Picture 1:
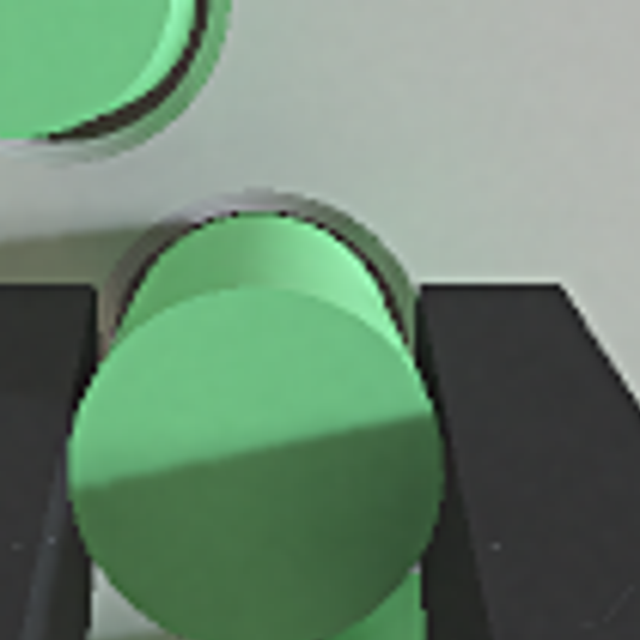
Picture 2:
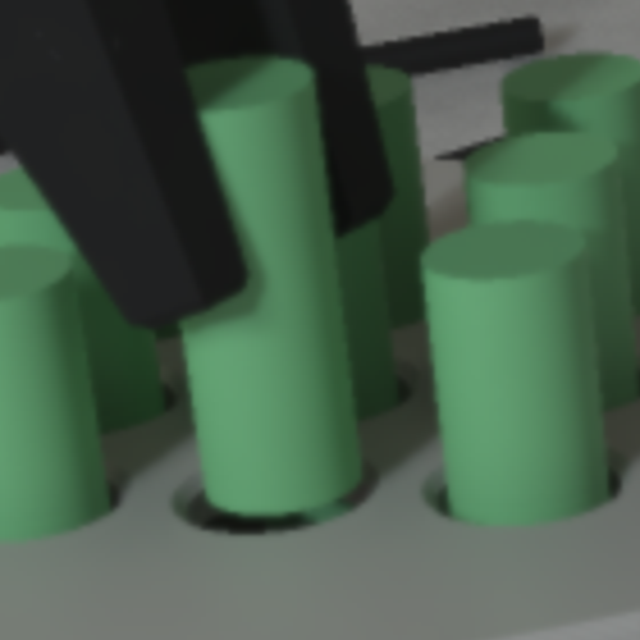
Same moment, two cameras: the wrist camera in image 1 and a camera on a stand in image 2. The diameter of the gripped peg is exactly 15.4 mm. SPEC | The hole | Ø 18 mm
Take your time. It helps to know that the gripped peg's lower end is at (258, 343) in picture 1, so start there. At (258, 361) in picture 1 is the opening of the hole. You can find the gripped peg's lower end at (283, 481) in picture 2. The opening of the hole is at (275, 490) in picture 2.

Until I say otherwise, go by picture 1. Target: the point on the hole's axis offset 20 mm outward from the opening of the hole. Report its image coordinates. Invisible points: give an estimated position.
(258, 416)
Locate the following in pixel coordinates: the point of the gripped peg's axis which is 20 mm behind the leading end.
(257, 395)
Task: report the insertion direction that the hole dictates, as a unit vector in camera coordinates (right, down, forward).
[0.00, -0.14, 0.99]
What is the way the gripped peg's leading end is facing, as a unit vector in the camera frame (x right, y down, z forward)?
[0.00, -0.14, 0.99]
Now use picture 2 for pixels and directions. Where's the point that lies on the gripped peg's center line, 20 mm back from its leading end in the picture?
(257, 288)
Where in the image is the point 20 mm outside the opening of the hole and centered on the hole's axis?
(249, 298)
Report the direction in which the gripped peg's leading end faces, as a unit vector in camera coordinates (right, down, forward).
[0.12, 0.88, 0.46]
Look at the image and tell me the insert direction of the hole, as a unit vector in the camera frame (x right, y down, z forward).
[0.12, 0.88, 0.46]
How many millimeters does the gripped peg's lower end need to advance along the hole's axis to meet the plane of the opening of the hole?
1.1 mm
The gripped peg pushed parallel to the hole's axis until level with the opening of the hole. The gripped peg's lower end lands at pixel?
(285, 492)
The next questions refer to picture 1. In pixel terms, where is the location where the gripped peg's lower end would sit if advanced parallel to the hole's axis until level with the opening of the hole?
(258, 341)
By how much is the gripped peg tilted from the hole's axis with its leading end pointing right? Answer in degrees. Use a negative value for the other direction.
0
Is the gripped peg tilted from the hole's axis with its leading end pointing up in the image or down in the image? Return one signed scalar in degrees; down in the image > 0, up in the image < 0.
0
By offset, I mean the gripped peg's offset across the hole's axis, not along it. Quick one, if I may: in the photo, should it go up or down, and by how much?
Down, 1.2 mm
